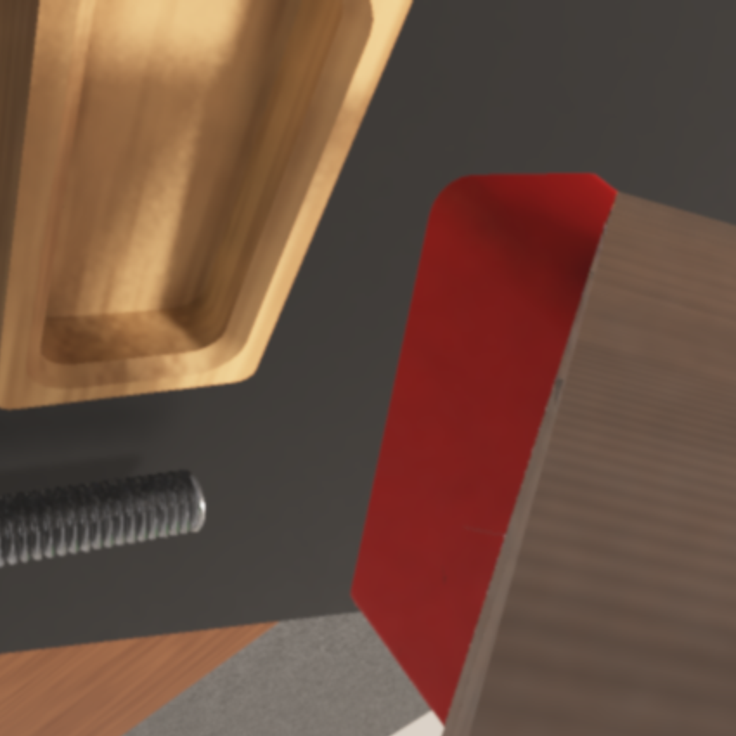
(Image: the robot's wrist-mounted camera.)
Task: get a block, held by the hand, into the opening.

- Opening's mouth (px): [182, 214]
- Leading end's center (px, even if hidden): [465, 408]
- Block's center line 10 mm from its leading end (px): [518, 465]
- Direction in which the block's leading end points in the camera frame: [-0.59, -0.63, 0.50]
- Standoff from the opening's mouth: 26.2 mm
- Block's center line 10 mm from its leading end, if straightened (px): [505, 488]
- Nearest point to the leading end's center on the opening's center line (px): [279, 434]
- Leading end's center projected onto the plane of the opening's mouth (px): [368, 214]
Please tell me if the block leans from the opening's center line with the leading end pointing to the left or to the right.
Left
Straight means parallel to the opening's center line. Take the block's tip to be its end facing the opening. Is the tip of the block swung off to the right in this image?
No.
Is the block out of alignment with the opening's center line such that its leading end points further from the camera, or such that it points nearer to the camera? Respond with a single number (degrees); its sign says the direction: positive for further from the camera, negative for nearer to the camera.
+17.4
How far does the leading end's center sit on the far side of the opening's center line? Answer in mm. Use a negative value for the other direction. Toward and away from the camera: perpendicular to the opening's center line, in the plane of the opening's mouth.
+11.7
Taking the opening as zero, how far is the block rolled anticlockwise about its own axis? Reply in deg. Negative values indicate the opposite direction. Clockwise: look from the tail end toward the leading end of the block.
+0.7
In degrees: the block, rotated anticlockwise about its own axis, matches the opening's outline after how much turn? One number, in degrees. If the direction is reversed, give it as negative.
-0.7
